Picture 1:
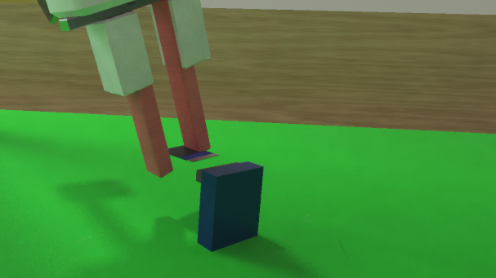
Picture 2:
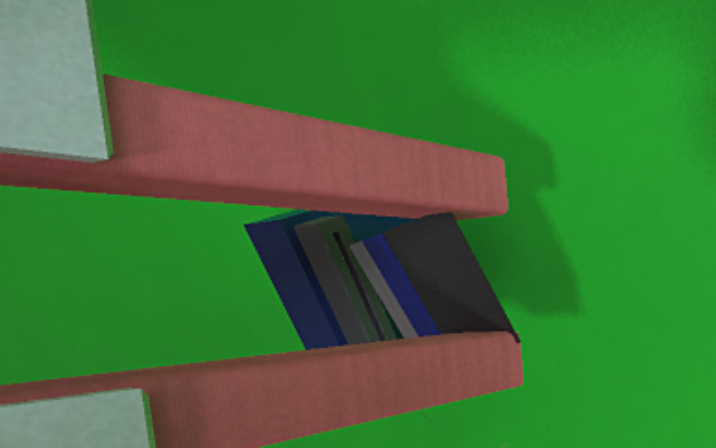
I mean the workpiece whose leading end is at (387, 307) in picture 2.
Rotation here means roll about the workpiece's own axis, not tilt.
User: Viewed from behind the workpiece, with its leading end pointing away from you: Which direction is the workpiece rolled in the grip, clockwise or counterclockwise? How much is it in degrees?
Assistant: counterclockwise, 21.1°
